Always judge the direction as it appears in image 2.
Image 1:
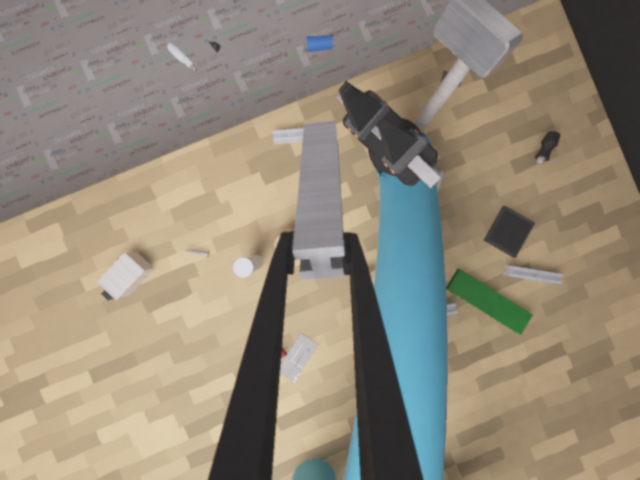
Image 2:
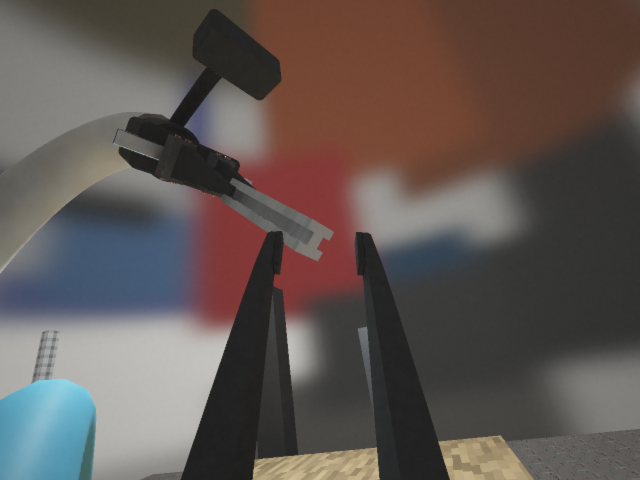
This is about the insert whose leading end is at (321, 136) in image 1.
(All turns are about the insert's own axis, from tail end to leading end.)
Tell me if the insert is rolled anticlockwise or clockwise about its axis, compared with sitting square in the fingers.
clockwise

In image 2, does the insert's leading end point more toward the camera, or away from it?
toward

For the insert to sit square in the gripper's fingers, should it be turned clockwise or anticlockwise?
anticlockwise
